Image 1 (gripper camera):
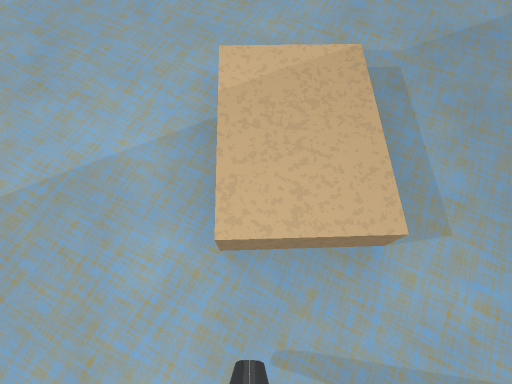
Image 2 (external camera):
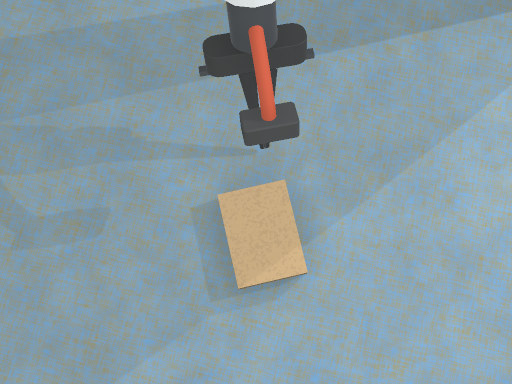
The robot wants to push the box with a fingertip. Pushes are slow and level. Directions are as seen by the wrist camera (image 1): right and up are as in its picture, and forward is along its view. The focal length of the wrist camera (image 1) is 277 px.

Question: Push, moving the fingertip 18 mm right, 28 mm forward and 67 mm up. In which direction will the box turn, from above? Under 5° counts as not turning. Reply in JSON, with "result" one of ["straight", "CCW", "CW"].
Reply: {"result": "straight"}

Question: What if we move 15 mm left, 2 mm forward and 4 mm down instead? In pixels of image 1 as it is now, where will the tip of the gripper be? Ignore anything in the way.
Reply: (210, 372)
